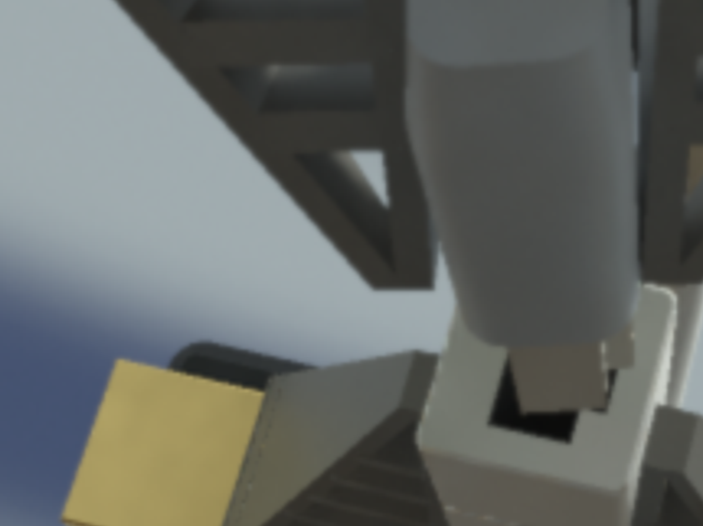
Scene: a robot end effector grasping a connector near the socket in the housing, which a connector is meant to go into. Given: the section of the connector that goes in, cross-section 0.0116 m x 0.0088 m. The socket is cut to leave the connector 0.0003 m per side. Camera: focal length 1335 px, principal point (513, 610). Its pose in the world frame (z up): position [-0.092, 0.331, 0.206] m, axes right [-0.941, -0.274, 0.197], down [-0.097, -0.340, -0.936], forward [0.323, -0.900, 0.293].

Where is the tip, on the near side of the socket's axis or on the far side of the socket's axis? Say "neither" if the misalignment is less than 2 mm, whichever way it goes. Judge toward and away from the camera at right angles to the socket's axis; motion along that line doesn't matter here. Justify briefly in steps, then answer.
Tip at (563, 344), socket at (547, 368)
Gap along the axis ≈ 7.9 mm
Pushed straight in, it lands at (566, 383)
Its miss has a component of 16.8 px to the near side
Scale that way ≈ 11.06 px/mm
Offset = 16.8 / 11.06 = 1.5 mm
So: neither
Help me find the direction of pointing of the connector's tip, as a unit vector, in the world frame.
[0.18, -0.98, 0.03]
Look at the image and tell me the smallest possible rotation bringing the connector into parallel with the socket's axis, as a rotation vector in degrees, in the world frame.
[-3, -1, 3]
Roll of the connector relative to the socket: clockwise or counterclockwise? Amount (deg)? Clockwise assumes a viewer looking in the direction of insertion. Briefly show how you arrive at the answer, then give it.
Across its tip, its midline runs from (507, 347) to (619, 341)
Matched to the socket, that would run from (509, 333) to (617, 355)
So it's rolled about 16° counterclockwise
So: 16° counterclockwise
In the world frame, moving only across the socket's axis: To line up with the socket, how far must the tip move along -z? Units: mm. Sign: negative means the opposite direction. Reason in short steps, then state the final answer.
Move right ≈ -1.5 mm, along [-0.94, -0.20, 0.26]
Move to the far side ≈ 1.5 mm, along [0.24, 0.15, 0.96]
z: -1.5 × 0.26 + 1.5 × 0.96 = 1.0 mm
So: -1.0
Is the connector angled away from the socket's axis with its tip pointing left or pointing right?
right
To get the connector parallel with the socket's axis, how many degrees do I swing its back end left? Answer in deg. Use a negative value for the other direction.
-2
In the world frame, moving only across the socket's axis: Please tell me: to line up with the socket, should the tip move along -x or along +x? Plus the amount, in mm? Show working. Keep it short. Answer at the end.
Move right ≈ -1.5 mm, along [-0.94, -0.20, 0.26]
Move to the far side ≈ 1.5 mm, along [0.24, 0.15, 0.96]
x: -1.5 × -0.94 + 1.5 × 0.24 = 1.8 mm
So: 1.8 mm +x
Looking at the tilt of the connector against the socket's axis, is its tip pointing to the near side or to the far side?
near side
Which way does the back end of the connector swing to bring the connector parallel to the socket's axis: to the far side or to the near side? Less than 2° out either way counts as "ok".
near side
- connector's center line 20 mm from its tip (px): (542, 195)
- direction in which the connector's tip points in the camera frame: [0.10, 0.29, 0.95]
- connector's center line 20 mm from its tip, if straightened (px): (554, 214)
